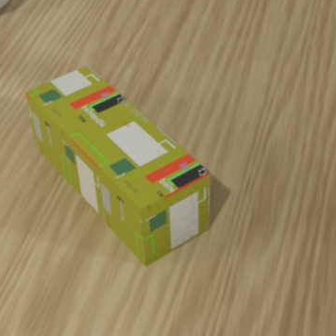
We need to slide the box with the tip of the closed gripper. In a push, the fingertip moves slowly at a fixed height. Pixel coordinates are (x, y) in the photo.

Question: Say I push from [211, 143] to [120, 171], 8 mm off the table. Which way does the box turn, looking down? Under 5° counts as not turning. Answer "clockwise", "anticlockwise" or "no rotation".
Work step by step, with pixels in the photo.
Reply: In the photo, it goes mostly left.
The center of mass is at [114, 158]. Projected to the push's height, it's at [116, 174].
The push's line passes through the center of mass.
Pushing left, through the center of mass, slides it with almost no turn.
Answer: no rotation
